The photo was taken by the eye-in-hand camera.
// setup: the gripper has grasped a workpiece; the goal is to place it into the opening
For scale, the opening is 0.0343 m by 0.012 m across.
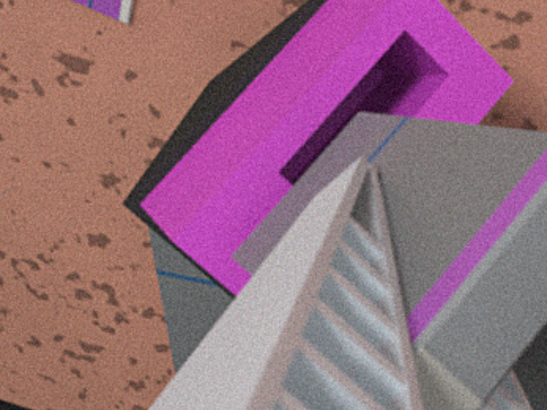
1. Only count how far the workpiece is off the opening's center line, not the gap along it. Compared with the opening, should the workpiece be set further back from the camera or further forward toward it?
Further back

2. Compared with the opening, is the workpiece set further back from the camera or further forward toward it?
Further forward

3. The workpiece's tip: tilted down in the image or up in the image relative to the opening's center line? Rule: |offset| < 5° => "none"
none

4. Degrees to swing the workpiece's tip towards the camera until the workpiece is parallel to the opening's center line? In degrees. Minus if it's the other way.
0

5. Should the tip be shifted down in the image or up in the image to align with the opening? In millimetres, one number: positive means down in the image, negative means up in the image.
-16

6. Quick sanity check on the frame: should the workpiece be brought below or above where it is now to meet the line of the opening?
Above
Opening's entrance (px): [366, 122]
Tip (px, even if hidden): [316, 202]
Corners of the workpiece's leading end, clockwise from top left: [358, 117], [392, 151], [273, 288], [236, 255]
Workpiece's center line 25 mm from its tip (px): [363, 222]
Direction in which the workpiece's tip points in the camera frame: [-0.35, -0.05, 0.94]
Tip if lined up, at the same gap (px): [374, 123]
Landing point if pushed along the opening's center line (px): [309, 199]
